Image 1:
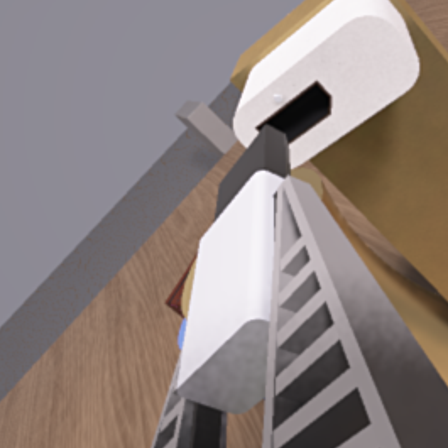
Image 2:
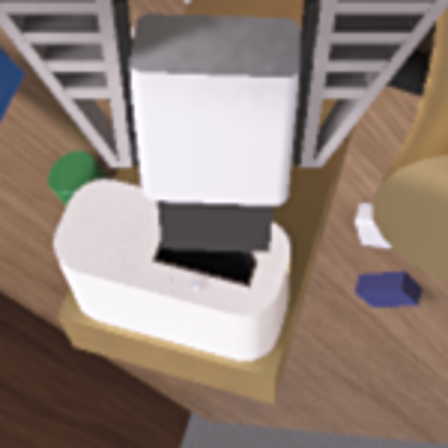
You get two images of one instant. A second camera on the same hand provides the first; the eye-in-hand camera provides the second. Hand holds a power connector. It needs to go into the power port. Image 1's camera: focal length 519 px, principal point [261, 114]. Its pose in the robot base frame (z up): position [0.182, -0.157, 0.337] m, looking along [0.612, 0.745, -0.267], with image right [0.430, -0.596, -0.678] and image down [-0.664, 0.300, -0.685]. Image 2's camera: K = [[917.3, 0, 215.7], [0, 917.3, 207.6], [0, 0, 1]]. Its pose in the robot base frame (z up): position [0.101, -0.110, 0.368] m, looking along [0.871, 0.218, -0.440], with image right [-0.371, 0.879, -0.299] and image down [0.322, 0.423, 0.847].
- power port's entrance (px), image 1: [297, 117]
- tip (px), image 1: [257, 162]
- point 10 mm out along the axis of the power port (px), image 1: [294, 138]
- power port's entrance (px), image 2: [207, 254]
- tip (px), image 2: [216, 233]
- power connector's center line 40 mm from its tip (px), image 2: [216, 67]
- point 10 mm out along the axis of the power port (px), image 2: [204, 231]
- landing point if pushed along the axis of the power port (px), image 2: [222, 283]
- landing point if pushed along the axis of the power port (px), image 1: [268, 113]
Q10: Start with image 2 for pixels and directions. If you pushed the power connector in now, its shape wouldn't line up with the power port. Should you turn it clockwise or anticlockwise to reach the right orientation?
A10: Turn it clockwise.
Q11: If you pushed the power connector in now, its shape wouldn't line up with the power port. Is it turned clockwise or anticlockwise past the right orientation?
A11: It's turned anticlockwise past it.
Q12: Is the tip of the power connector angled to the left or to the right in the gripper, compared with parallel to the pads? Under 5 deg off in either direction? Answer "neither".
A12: neither
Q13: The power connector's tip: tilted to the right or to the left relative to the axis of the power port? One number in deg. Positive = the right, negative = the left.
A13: -4
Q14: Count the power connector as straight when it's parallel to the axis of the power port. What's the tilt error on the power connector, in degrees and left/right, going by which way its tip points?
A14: 4° left
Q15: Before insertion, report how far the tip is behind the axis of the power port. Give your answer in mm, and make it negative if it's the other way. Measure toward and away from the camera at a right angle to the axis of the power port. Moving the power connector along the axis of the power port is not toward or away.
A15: -6.5
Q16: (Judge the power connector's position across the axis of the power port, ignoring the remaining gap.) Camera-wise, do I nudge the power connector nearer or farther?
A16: farther
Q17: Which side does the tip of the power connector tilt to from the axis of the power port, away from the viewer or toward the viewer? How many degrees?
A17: toward, 8 deg
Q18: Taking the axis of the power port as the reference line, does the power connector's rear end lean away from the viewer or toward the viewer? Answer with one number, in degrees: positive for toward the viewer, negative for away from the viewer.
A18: -8
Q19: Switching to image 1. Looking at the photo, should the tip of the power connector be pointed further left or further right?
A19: It should be pointed further right.
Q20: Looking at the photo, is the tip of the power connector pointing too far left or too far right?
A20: It's pointing too far left.
